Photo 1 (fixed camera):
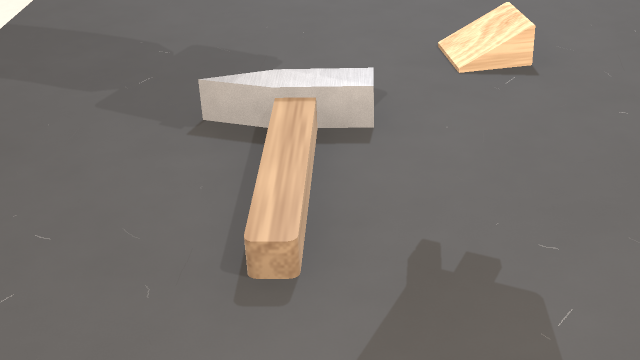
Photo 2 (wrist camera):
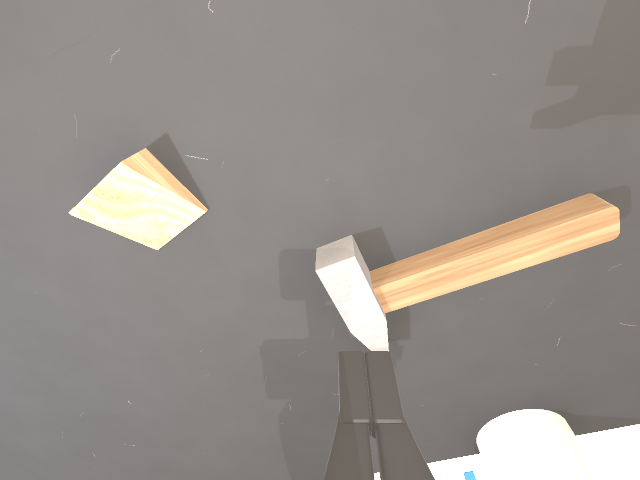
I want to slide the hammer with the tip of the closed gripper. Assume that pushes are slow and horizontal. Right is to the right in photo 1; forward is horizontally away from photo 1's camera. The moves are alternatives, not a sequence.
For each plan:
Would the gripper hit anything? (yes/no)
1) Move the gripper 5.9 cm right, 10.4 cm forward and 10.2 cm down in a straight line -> no
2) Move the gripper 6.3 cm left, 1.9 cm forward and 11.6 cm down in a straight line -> yes
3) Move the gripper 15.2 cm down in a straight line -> yes
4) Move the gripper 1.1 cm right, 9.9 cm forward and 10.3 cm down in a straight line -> no
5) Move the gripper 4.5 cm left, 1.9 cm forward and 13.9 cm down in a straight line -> yes
